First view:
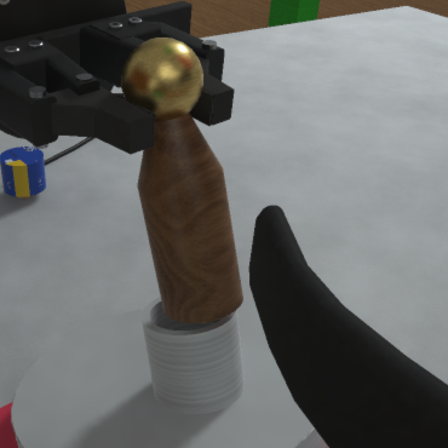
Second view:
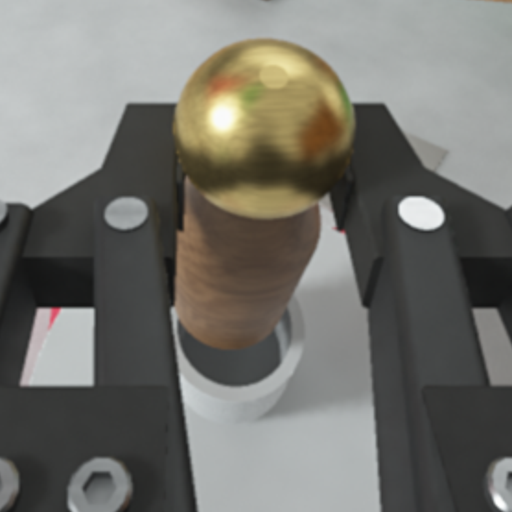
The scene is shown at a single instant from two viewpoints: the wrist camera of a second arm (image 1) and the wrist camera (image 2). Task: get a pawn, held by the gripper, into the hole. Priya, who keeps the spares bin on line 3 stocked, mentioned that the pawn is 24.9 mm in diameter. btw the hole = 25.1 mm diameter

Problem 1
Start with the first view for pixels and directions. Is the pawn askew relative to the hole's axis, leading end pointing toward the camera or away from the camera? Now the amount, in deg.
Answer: toward, 0.9°
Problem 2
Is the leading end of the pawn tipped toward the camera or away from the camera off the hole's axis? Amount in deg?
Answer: toward, 0.9°
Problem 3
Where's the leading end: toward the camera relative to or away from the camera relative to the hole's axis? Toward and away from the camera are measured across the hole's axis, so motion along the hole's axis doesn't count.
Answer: toward
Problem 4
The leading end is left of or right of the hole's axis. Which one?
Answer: right
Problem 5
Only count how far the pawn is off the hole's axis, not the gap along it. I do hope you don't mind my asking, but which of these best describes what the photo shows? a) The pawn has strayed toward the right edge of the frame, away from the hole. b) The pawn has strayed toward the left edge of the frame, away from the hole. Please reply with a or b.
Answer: a
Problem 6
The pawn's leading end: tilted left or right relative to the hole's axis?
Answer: right
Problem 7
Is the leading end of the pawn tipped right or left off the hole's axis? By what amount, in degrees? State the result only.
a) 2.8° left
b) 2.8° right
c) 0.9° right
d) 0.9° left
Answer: b
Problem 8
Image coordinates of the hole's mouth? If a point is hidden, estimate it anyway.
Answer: (188, 310)
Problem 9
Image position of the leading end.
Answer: (203, 304)
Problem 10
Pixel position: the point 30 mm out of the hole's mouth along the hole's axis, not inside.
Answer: (176, 223)
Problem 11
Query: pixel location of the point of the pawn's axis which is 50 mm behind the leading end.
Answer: (174, 147)
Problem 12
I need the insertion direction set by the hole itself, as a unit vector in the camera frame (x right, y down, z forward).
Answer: [0.17, 0.90, 0.40]
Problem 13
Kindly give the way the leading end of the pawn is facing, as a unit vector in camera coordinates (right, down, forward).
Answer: [0.21, 0.90, 0.38]
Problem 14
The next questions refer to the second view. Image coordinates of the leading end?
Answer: (228, 290)
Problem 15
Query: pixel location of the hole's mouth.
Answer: (234, 325)
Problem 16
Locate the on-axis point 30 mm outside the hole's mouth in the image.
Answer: (241, 276)
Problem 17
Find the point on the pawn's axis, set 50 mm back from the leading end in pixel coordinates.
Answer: (249, 192)
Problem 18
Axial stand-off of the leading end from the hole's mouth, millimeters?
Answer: 3.9 mm
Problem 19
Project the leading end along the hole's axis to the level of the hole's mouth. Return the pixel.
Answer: (228, 296)
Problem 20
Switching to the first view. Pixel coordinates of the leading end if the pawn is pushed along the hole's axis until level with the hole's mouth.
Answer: (204, 315)
